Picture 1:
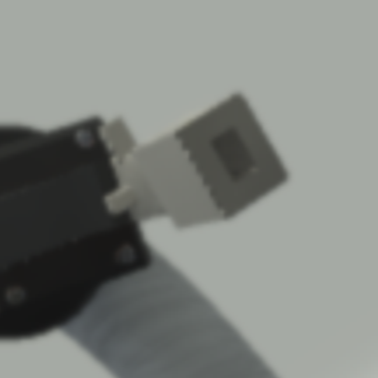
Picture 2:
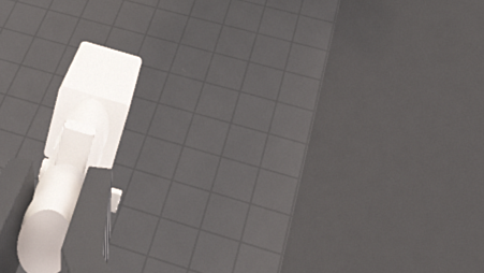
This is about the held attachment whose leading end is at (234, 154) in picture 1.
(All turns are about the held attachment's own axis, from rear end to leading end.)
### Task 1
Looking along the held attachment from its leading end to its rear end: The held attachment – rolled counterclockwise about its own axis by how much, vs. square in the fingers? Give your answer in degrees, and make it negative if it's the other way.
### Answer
12
